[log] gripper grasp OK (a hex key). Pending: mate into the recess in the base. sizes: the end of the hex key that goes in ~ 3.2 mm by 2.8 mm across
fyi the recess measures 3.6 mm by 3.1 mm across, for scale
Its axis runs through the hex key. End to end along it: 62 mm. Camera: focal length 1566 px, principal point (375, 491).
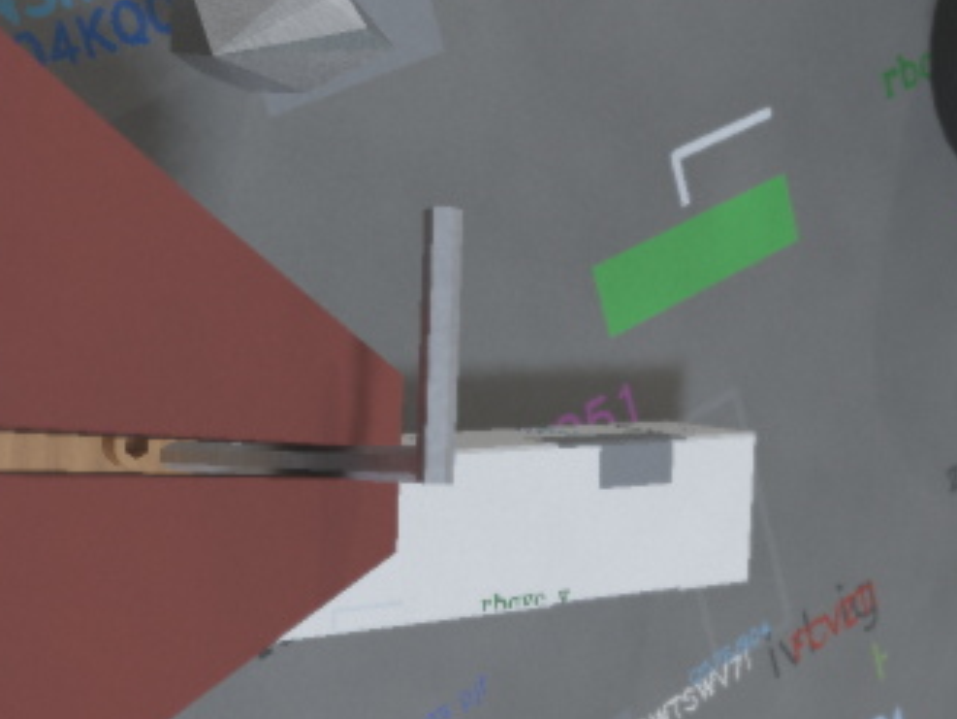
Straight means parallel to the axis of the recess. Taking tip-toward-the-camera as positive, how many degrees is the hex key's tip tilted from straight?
-5.5 degrees
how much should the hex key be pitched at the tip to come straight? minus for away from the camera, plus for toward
+5.5°
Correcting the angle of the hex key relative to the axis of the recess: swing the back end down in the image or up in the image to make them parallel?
Down
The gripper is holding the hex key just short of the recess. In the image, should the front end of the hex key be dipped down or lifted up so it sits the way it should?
up
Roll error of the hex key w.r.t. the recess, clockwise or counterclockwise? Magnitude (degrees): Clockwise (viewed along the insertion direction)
Unclear from this view: probably between 9.0 degrees clockwise and 20.0 degrees counterclockwise. A closer look or another angle would help.
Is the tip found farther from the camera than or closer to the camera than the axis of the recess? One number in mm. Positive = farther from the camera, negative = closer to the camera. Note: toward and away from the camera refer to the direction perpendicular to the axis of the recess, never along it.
-2
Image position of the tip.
(170, 456)
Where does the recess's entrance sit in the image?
(137, 445)
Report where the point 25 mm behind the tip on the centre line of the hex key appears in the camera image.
(259, 459)
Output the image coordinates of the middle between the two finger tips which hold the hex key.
(335, 461)
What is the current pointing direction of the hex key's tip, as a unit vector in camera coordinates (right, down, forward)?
[-0.48, -0.03, 0.88]
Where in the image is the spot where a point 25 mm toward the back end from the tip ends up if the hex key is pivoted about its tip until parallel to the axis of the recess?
(274, 482)
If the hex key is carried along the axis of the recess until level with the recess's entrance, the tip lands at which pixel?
(121, 444)
